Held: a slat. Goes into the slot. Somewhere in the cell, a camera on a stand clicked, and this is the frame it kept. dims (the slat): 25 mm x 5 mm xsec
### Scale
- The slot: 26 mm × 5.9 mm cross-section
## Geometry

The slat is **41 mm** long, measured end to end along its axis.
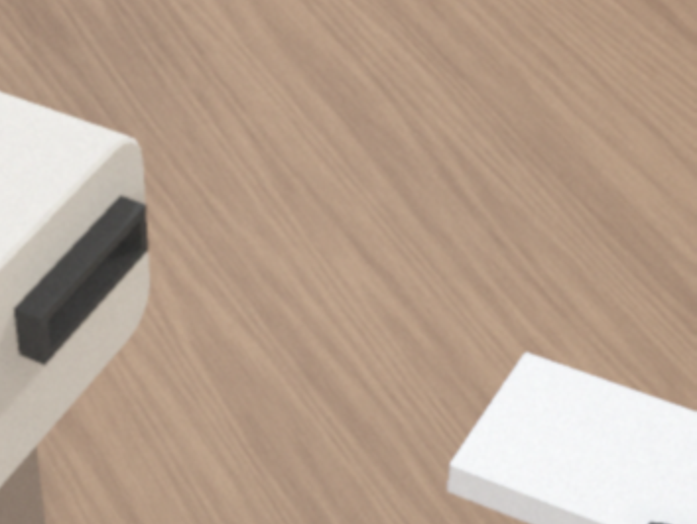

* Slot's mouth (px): (96, 283)
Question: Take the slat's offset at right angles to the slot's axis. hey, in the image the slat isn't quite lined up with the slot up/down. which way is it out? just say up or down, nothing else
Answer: up
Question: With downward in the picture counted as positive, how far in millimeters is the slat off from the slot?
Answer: -2.0 mm
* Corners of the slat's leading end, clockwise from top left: (524, 352), (521, 378), (446, 490), (449, 464)
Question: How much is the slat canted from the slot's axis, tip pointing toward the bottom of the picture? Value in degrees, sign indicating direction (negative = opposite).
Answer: 1
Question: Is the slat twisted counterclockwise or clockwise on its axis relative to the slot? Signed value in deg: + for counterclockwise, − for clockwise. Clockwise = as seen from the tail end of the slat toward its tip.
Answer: -3
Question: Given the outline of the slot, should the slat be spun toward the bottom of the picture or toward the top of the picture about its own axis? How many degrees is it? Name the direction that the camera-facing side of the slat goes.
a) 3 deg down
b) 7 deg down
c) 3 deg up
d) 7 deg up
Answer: a
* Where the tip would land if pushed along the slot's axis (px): (90, 267)
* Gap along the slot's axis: 63.9 mm
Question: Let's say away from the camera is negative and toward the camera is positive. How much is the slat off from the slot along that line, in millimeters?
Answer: +3.9 mm
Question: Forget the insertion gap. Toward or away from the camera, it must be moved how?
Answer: Away from the camera
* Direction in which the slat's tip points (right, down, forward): [-0.84, -0.30, 0.45]
